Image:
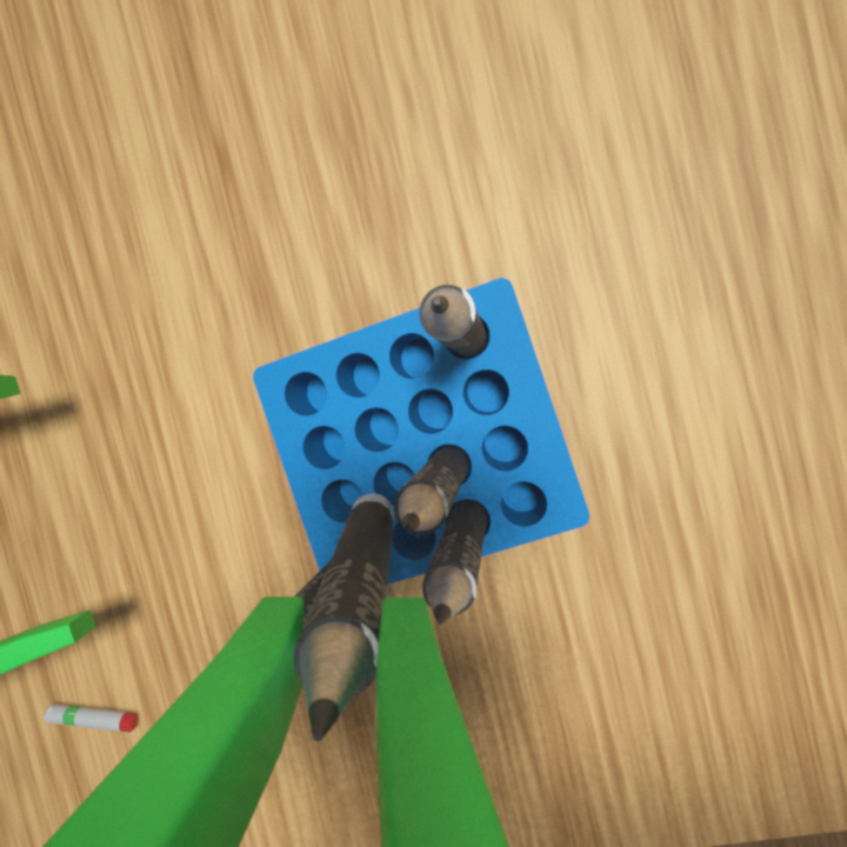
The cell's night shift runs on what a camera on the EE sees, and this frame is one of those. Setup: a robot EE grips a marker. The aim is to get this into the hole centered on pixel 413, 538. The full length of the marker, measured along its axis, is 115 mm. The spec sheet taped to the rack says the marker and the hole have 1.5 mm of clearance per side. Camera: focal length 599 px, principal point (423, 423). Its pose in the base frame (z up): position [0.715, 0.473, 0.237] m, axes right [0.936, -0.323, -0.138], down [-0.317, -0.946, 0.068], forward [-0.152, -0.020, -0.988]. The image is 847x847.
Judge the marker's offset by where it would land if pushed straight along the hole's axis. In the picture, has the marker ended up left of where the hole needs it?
Yes
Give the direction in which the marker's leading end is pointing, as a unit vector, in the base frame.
[-0.15, 0.06, -0.99]
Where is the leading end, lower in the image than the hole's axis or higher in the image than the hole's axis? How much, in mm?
Higher, 15.2 mm
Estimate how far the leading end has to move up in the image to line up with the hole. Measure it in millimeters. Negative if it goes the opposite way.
-15.2
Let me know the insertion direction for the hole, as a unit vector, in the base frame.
[0.00, 0.00, -1.00]
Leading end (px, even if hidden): (372, 513)
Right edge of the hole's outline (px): (435, 538)
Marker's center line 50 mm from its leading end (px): (360, 564)
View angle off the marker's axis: 13°
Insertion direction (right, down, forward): [0.14, -0.07, 0.99]
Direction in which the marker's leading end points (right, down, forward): [-0.03, -0.08, 1.00]
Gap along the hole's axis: 30.4 mm
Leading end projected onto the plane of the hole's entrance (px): (391, 495)
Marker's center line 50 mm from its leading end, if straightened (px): (323, 561)
